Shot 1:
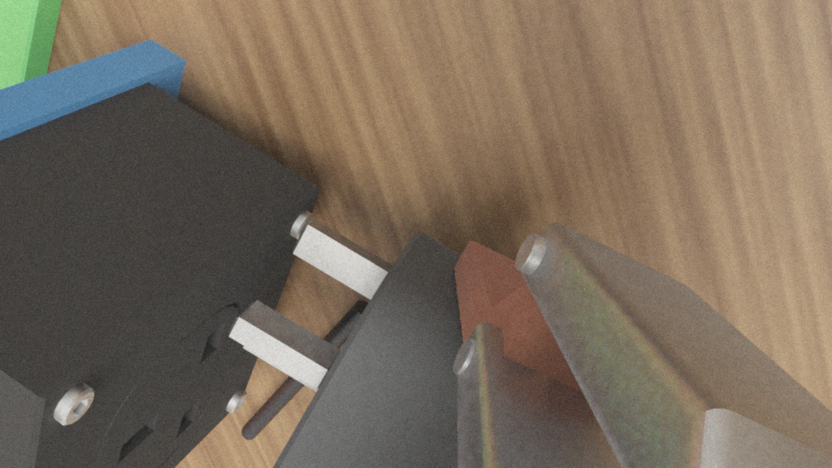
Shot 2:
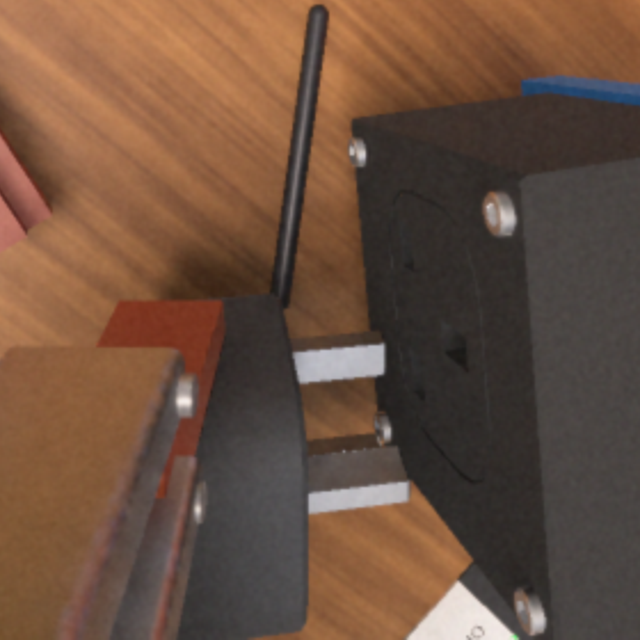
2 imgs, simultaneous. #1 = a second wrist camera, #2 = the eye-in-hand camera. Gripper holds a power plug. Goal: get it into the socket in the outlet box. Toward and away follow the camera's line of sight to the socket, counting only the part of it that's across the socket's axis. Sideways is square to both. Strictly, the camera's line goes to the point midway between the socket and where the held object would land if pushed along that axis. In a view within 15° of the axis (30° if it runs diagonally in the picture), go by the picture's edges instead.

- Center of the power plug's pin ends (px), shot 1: (257, 300)
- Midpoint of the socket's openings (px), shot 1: (167, 411)
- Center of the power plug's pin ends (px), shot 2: (394, 440)
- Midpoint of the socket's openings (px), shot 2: (434, 329)
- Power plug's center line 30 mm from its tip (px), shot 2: (215, 461)
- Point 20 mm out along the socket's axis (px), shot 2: (309, 354)
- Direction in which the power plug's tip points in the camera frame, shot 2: [0.98, -0.05, 0.17]
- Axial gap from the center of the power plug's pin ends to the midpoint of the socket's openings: 4.1 mm
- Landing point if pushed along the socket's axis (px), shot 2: (417, 435)
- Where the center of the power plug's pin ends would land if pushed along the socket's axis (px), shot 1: (238, 288)
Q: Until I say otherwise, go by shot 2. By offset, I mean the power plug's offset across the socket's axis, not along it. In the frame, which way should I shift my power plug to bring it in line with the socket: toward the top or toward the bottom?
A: top
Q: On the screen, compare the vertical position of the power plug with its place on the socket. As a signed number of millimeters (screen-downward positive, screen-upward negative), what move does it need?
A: -15.4 mm
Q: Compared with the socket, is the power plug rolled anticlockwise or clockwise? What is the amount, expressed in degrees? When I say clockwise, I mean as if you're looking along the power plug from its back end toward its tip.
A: Clockwise, 16 degrees
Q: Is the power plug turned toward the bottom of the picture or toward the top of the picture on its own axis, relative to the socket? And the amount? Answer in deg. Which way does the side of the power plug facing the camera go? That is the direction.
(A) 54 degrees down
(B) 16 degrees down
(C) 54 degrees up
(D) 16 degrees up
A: B
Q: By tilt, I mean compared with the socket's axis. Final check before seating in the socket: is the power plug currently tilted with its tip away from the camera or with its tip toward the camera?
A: It is tilted with its tip 5° toward the camera.
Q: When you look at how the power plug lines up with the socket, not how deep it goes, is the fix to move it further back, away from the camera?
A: No
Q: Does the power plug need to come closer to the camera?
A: Yes.
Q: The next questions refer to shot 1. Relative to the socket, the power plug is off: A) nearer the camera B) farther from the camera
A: A
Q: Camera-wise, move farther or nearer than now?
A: Farther
